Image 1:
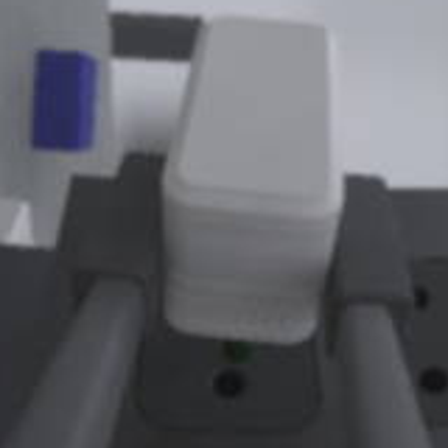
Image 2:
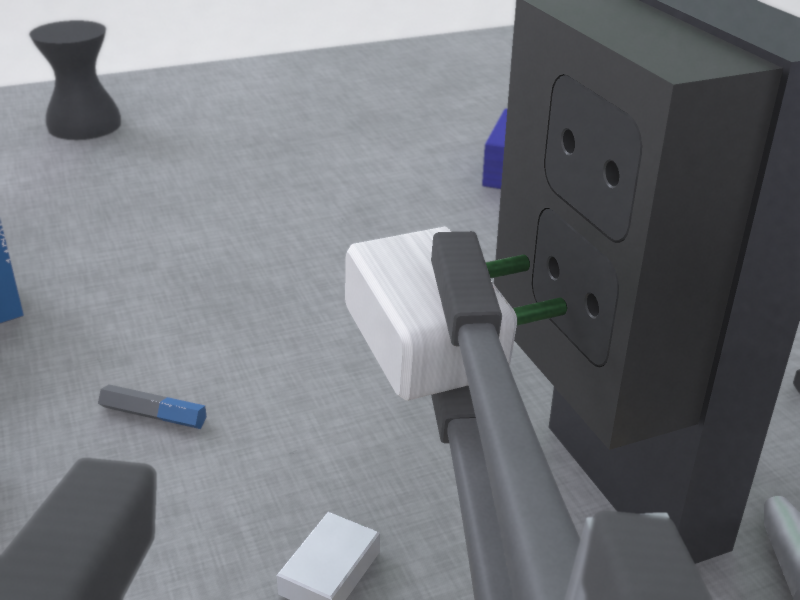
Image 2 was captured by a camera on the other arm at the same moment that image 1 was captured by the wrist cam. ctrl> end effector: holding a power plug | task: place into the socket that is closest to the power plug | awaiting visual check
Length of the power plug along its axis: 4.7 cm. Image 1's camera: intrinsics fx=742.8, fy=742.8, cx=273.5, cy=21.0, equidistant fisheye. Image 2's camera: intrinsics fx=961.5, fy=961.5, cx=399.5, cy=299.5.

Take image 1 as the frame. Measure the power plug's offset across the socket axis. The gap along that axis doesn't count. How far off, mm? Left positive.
-2 mm
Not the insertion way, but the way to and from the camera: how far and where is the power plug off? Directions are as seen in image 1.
1 mm too far from the camera
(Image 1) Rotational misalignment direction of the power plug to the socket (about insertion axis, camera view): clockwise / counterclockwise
clockwise
